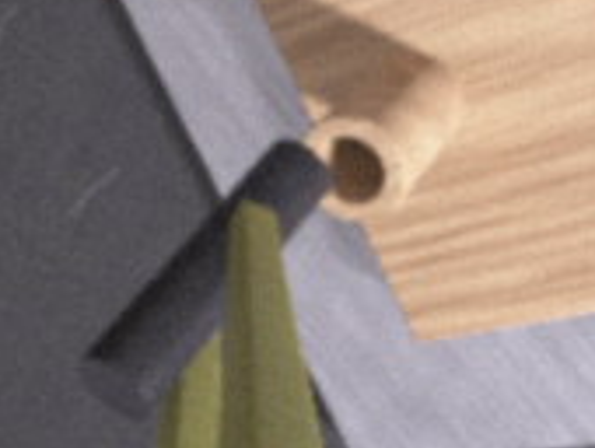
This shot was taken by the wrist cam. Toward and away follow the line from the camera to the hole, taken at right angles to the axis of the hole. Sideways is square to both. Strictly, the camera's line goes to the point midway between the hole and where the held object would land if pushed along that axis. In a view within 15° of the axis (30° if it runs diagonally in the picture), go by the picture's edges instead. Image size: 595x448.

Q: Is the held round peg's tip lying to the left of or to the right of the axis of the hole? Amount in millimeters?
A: left, 6.0 mm
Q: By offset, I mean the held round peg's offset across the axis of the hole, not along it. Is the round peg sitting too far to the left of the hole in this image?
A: Yes
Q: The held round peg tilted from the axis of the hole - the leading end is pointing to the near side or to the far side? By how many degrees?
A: near side, 17 degrees
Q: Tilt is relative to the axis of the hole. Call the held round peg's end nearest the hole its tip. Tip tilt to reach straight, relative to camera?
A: 17° away from the camera.
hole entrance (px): [350, 170]
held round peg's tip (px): [299, 168]
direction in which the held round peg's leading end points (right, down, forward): [0.55, -0.63, 0.54]
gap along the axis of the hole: 8.4 mm
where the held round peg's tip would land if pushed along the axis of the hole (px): [320, 147]
